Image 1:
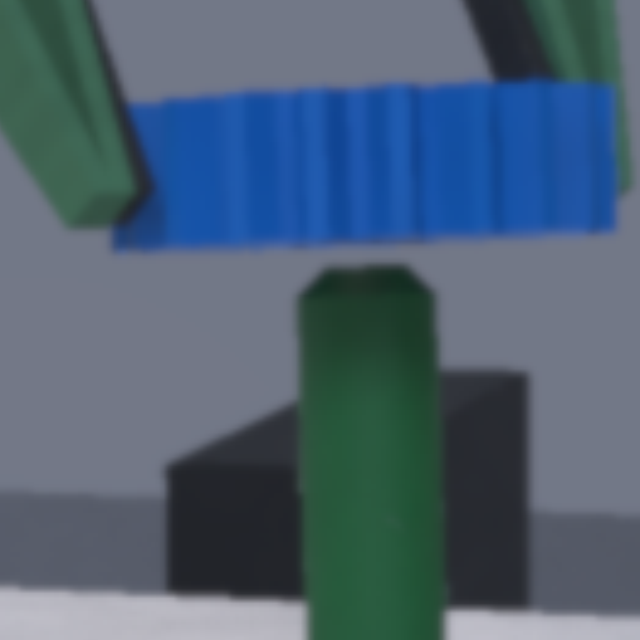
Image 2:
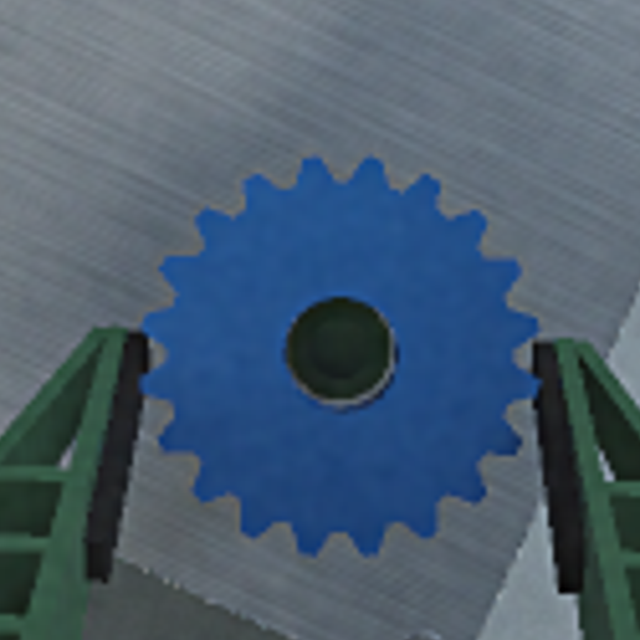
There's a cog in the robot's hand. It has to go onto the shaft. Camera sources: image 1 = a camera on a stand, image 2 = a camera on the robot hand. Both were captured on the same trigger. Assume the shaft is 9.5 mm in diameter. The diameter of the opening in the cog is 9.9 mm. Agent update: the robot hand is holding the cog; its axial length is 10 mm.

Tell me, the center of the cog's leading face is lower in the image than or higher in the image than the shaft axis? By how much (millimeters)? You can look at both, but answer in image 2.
Lower, 0.1 mm

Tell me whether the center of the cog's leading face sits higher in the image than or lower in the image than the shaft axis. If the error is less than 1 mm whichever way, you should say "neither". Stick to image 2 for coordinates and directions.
neither
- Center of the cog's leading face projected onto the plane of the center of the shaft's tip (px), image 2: [340, 349]
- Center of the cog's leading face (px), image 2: [340, 350]
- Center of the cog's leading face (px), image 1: [363, 242]
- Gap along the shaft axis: 1.6 mm
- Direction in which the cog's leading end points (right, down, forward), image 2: [-0.02, 0.06, 1.00]
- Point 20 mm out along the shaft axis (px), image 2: [339, 359]
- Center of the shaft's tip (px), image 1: [365, 265]
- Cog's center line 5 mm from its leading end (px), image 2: [340, 353]
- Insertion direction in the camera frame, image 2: [-0.02, 0.06, 1.00]
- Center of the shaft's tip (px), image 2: [339, 349]
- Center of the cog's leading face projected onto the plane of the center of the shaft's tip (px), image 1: [364, 265]
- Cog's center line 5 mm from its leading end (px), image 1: [360, 167]
